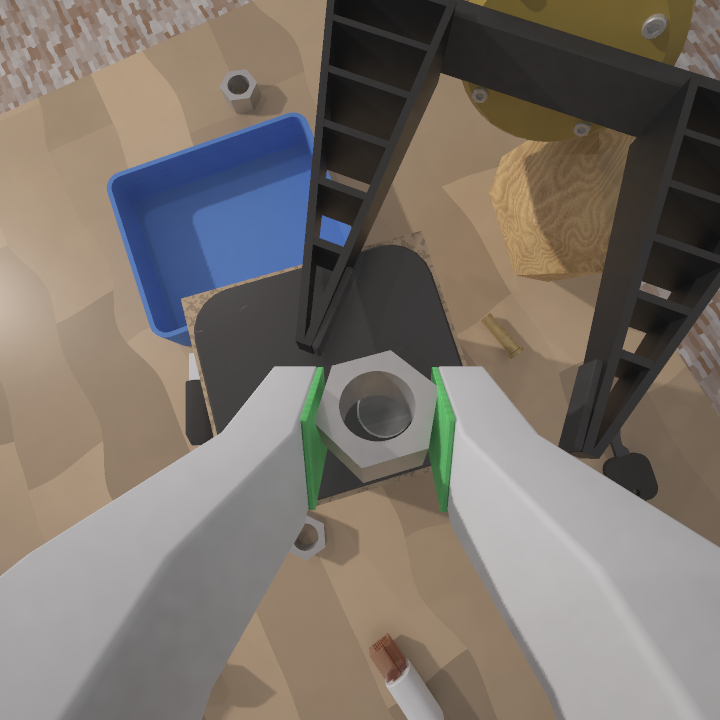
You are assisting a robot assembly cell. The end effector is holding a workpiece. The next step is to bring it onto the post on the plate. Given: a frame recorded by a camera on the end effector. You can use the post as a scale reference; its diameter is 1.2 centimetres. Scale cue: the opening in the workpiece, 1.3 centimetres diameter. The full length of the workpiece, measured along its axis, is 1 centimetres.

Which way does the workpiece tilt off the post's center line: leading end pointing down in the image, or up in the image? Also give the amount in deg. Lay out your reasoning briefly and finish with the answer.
Leading end at x=377, y=425
10 mm back along its center line: x=377, y=404
If it were straight, that would be at x=379, y=427
The difference has a component of 22.7 px up in the image
At about 6.0 px/mm, that's 22.7 / 6.0 = 3.8 mm
Its tail end leans asin(3.8 / 10) = 22° that way, so its leading end points down in the image
Answer: Down, 22°
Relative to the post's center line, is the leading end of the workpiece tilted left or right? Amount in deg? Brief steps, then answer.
Leading end at x=377, y=425
10 mm back along its center line: x=377, y=404
If it were straight, that would be at x=379, y=427
The difference has a component of 2.0 px left
At about 5.93 px/mm, that's 2.0 / 5.93 = 0.3 mm
Its tail end leans asin(0.3 / 10) = 2° that way, so its leading end points right
Answer: Right, 2°
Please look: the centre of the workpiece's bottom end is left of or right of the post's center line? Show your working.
Leading end at x=377, y=425, post at x=384, y=409
Gap along the axis ≈ 5.8 mm
Pushed straight on, it lands at x=376, y=425
Its miss has a component of 8.7 px left
Scale that way ≈ 4.82 px/mm
Offset = 8.7 / 4.82 = 1.8 mm
Answer: Left
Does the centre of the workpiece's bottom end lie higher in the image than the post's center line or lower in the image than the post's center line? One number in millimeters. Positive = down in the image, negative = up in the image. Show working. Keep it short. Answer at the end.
Leading end at x=377, y=425, post at x=384, y=409
Gap along the axis ≈ 5.8 mm
Pushed straight on, it lands at x=376, y=425
Its miss has a component of 15.7 px down in the image
Scale that way ≈ 4.87 px/mm
Offset = 15.7 / 4.87 = 3.2 mm
Answer: 3.2
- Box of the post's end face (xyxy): [357, 382, 412, 437]
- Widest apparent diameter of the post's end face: 56 px
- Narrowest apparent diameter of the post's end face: 55 px
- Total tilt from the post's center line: 22°
